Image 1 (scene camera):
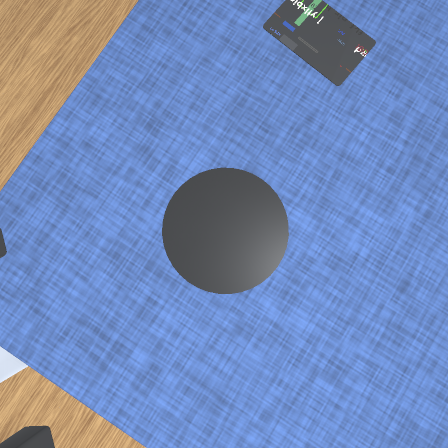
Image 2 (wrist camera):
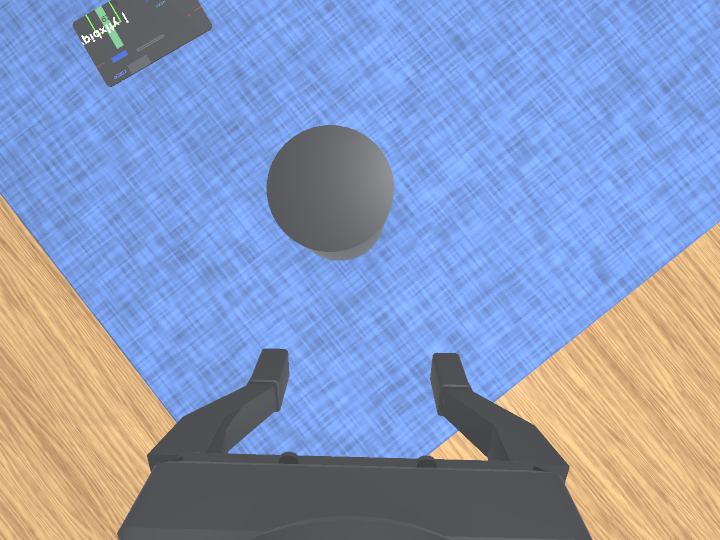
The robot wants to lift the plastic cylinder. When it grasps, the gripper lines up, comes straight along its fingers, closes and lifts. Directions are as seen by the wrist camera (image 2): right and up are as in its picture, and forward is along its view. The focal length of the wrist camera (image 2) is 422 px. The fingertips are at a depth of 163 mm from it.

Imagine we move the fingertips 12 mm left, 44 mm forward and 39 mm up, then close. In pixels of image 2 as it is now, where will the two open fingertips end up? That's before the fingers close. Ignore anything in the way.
(279, 263) and (391, 266)

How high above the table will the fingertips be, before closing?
87 mm

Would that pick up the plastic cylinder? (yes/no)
no

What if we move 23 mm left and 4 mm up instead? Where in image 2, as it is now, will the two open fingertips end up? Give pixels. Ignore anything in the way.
(229, 353) and (371, 356)

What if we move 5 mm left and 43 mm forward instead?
(294, 343) and (407, 346)
